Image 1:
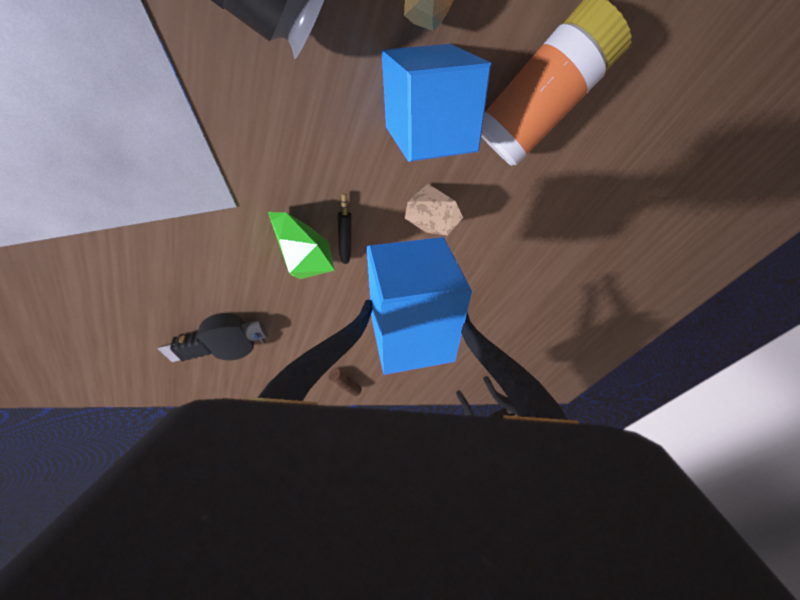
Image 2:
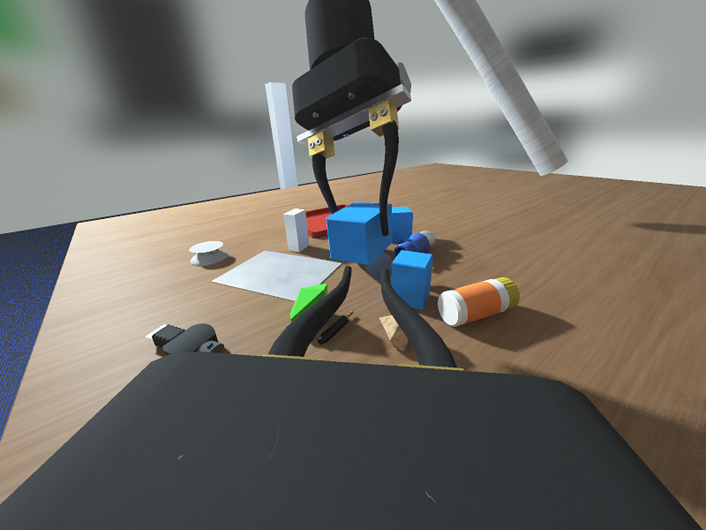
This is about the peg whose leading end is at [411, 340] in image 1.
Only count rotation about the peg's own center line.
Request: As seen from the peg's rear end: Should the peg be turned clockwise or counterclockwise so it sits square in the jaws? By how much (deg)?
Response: 17° clockwise

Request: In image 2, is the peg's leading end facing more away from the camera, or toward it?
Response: toward
